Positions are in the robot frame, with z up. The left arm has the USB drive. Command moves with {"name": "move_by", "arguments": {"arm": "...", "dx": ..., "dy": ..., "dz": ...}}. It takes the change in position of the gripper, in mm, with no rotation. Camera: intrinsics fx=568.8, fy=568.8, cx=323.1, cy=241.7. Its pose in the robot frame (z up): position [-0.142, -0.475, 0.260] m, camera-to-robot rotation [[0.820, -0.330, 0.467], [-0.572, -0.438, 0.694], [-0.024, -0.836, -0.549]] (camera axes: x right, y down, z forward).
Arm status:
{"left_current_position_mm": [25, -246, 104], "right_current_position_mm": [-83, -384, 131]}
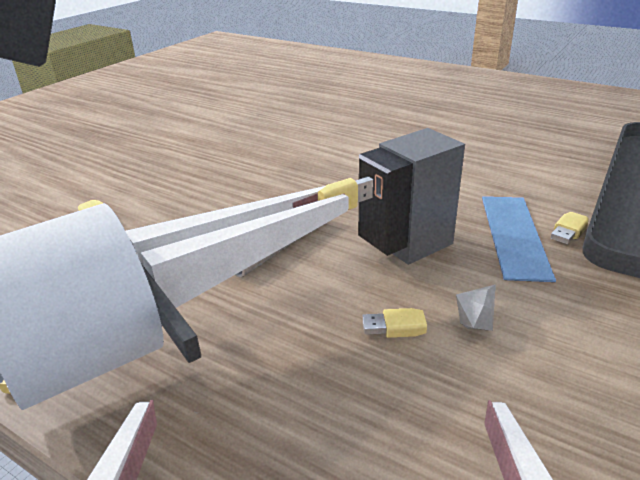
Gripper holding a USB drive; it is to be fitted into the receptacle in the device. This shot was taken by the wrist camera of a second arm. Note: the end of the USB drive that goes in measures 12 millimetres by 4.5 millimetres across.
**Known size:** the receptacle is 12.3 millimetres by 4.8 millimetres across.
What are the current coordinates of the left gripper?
[25, -246, 104]

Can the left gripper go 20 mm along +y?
{"name": "move_by", "arguments": {"arm": "left", "dx": 0, "dy": 20, "dz": 0}}
